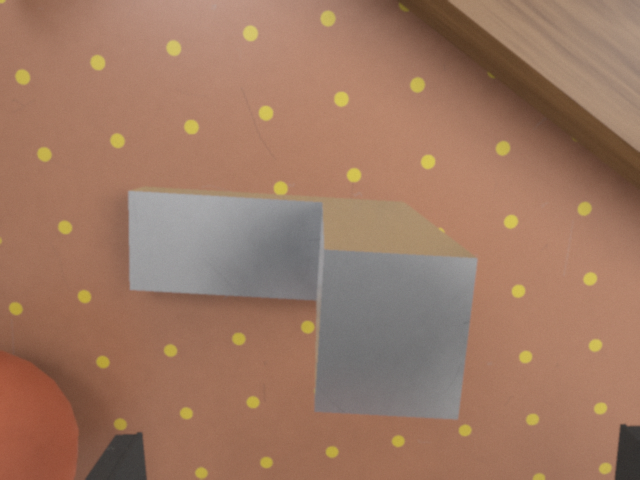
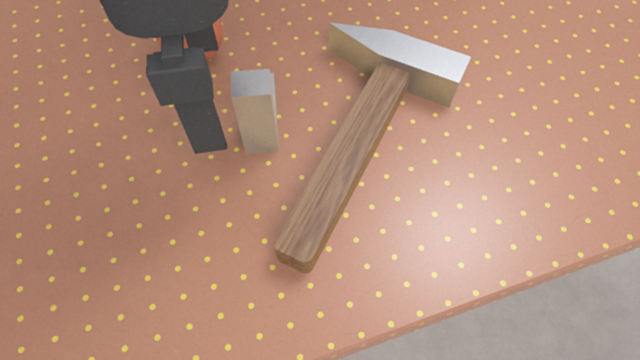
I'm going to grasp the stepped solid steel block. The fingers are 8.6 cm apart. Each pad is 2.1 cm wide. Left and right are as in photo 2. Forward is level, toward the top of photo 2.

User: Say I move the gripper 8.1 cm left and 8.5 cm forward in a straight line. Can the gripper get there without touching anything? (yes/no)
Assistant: yes
